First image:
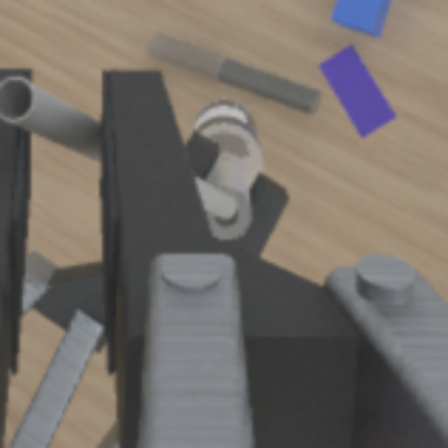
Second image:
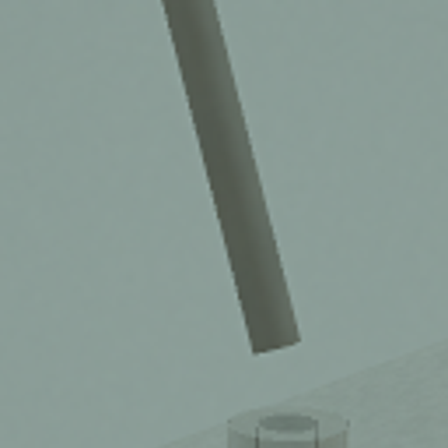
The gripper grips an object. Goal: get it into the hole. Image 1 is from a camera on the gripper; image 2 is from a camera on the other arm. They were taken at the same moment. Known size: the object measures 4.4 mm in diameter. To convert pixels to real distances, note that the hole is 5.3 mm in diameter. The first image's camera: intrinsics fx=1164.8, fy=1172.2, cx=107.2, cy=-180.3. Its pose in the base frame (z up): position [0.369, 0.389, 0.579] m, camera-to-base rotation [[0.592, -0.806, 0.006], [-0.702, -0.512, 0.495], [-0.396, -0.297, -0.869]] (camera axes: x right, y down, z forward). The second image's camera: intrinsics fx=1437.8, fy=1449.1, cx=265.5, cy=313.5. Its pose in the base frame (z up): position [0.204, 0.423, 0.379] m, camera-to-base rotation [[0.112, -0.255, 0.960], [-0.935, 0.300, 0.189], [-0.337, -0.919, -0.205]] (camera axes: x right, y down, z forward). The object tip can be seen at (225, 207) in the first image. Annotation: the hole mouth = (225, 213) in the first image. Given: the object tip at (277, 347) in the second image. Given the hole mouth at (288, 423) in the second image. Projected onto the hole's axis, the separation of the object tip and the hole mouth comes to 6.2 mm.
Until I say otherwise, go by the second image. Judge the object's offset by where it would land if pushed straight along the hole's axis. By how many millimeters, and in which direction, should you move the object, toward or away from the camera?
2.0 mm toward the camera
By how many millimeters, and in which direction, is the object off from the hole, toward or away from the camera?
2.0 mm away from the camera
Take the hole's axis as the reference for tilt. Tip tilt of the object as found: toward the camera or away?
As found, the tip is tilted 7.6° toward the camera.
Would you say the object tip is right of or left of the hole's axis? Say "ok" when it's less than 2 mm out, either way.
ok
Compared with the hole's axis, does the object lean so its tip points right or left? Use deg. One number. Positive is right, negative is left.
15.4
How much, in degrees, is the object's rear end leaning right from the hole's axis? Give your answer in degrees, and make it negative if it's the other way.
-15.4
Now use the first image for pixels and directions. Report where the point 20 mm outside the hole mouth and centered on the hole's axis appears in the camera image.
(225, 233)
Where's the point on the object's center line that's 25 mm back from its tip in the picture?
(202, 195)
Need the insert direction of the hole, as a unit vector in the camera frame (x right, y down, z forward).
[0.10, 0.14, 0.99]
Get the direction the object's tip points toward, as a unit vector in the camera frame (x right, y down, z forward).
[0.25, 0.38, 0.89]
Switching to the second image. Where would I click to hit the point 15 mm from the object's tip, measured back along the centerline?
(233, 177)
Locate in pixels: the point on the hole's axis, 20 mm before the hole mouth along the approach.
(292, 190)
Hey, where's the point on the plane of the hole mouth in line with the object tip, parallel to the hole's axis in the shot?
(275, 416)
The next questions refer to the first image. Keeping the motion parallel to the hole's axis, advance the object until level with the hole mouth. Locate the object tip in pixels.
(225, 201)
